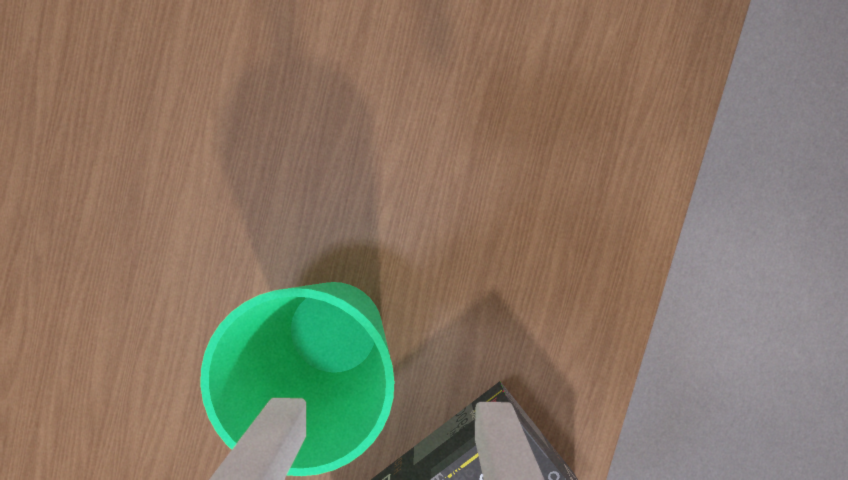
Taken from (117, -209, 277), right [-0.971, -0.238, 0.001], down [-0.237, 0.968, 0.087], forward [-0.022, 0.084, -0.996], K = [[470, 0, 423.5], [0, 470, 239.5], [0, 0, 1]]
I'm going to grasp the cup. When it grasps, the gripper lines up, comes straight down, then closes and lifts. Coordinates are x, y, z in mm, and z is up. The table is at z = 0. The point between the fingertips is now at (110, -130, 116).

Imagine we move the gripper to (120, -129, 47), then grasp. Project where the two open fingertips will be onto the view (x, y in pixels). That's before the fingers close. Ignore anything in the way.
(320, 351) and (440, 353)

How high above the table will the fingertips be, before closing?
47 mm

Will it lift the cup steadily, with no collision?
Yes.

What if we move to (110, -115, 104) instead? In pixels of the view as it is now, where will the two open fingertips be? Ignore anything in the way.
(305, 440) and (462, 443)

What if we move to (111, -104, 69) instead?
(317, 423) and (447, 426)

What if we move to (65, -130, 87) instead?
(427, 410) and (570, 413)
